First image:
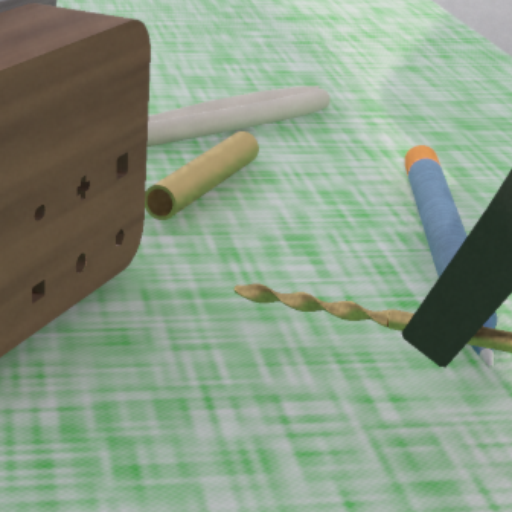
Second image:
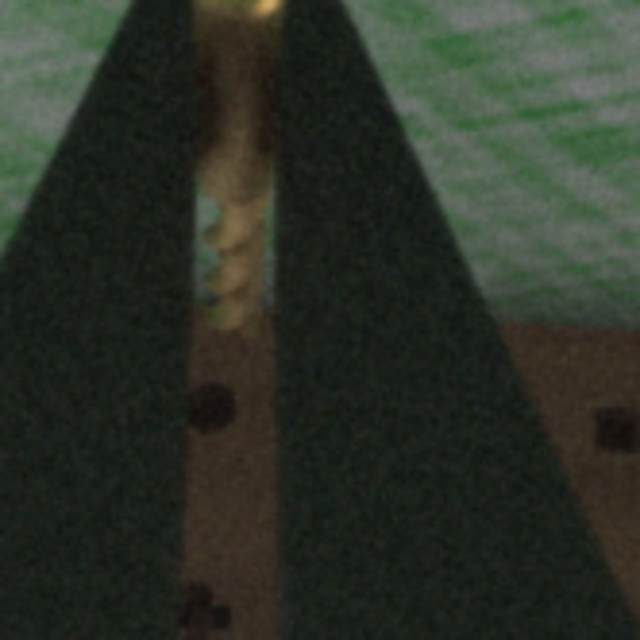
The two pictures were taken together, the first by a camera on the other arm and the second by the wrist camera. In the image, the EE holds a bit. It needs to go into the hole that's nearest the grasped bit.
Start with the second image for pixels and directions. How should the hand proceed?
Swing the bit's rear end 2° up in the image, pivoting on its leading end. Shift the bit 2 mm left and 3 mm up in the image. Then guide it straight in.
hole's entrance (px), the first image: [81, 263]
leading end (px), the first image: [237, 289]
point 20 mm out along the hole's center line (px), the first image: [174, 285]
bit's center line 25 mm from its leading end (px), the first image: [368, 314]
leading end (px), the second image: [233, 321]
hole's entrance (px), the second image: [211, 407]
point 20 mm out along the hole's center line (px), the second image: [209, 333]
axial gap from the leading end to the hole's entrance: 34 mm
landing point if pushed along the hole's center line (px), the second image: [231, 449]
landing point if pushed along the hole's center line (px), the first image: [77, 251]
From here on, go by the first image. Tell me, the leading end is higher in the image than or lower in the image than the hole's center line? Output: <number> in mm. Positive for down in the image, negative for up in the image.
-2
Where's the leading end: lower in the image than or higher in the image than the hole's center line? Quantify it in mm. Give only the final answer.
2 mm higher
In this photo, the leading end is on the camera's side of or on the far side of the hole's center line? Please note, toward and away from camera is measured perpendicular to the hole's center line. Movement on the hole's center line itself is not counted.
camera's side
